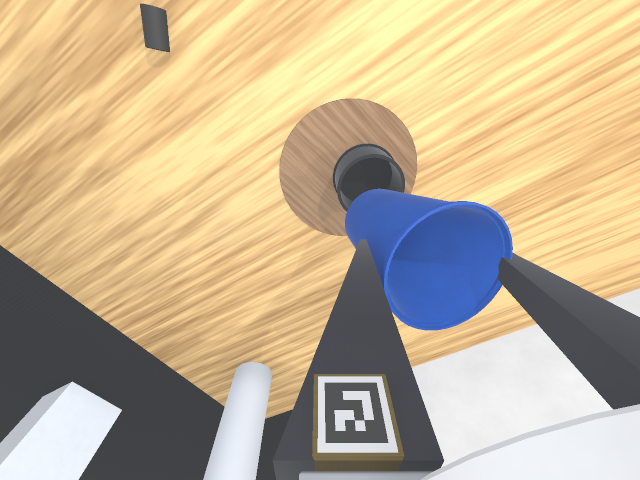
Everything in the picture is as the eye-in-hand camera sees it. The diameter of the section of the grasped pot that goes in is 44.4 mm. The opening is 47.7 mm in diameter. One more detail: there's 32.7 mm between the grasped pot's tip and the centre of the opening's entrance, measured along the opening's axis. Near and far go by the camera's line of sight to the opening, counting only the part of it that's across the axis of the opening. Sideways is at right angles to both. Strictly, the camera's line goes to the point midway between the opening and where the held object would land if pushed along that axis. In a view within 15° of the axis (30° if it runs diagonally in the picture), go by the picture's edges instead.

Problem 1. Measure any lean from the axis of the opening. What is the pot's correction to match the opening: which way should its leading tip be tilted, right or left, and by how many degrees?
Right, 14 degrees
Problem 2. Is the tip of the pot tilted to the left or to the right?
The tip is tilted to the left.
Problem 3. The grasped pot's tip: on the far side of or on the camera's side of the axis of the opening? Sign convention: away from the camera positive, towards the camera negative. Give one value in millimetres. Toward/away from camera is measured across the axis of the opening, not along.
+10.1
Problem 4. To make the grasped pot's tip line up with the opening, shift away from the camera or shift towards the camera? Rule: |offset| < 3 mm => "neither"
towards
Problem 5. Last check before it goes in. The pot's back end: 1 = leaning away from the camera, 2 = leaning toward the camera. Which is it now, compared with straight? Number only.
2
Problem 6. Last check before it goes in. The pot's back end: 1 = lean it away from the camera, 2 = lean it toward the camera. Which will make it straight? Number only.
1
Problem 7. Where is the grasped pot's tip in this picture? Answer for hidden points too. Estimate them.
(375, 220)
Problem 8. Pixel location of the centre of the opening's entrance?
(370, 189)
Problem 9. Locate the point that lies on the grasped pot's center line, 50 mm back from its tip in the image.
(412, 246)
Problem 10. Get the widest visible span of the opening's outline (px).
63 px
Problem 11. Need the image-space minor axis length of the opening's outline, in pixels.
57 px
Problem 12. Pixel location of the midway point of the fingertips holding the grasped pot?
(420, 245)
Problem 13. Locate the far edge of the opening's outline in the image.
(382, 213)
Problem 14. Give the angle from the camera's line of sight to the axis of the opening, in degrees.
21°
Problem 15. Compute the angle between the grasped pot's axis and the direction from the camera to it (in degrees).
28°
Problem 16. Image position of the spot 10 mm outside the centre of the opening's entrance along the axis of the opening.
(373, 193)
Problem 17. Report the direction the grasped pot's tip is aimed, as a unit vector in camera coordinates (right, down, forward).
[-0.19, -0.33, 0.92]
